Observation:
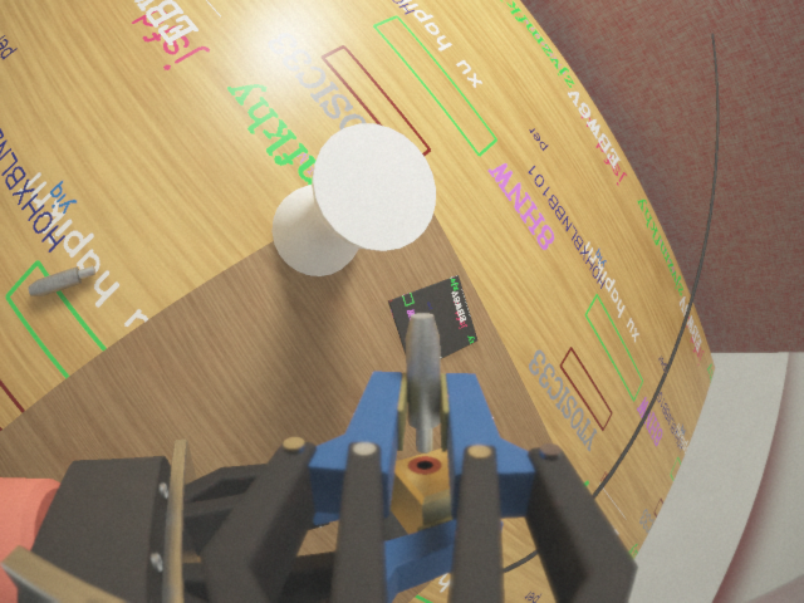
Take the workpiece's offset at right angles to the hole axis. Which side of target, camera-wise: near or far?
Near.
